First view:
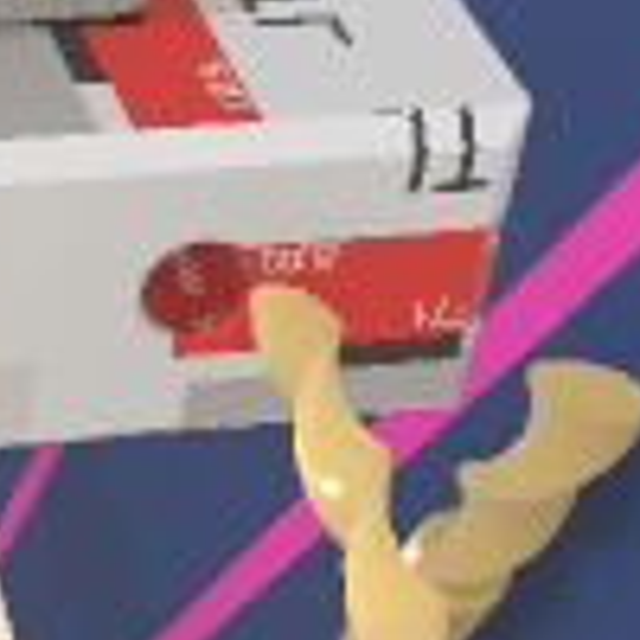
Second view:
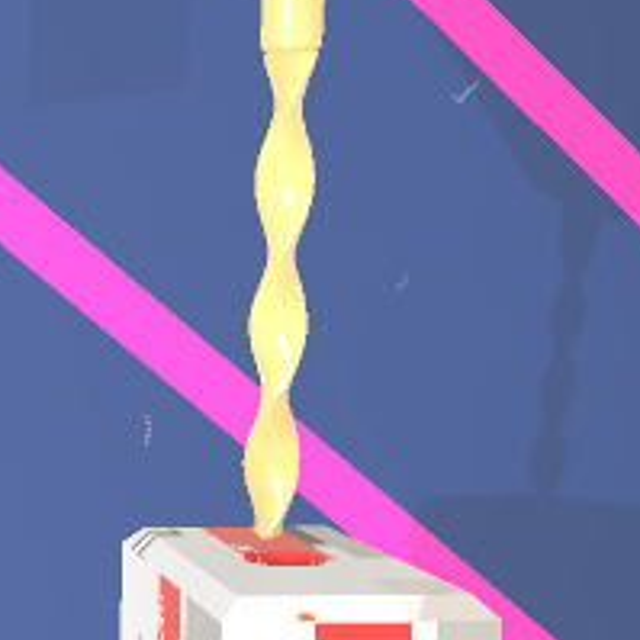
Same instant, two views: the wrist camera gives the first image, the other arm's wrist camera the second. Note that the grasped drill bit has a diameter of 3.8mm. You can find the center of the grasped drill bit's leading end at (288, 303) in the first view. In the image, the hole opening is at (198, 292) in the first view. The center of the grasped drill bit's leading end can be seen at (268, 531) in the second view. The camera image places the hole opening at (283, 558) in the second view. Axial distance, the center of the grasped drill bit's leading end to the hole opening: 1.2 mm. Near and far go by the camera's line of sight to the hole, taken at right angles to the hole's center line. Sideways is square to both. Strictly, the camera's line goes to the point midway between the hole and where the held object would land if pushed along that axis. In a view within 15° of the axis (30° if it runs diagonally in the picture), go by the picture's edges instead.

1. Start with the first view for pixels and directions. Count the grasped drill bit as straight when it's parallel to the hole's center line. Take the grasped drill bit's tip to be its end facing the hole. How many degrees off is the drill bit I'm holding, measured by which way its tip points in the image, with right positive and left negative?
5°
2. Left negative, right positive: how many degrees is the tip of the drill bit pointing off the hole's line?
5°
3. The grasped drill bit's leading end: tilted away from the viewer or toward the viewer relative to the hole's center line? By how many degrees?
away, 5°
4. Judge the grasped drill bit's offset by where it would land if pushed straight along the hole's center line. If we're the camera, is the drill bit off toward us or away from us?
away from us
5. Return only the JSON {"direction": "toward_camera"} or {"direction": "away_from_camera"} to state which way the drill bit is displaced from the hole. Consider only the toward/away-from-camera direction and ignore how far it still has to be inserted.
{"direction": "away_from_camera"}
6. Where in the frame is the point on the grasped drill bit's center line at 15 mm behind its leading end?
(363, 514)
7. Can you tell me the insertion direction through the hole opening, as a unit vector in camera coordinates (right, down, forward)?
[-0.20, -0.65, 0.74]
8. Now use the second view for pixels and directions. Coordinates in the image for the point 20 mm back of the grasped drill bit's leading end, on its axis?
(281, 242)
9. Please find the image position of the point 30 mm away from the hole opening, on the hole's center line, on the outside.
(302, 101)
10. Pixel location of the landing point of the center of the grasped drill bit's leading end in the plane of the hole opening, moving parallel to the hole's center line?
(267, 548)
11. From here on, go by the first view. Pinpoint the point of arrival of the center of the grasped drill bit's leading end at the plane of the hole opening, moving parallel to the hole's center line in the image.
(279, 287)
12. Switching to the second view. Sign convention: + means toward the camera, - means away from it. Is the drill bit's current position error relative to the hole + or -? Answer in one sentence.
The error is -.
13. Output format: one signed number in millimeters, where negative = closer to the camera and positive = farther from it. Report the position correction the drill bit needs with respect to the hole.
-3.7
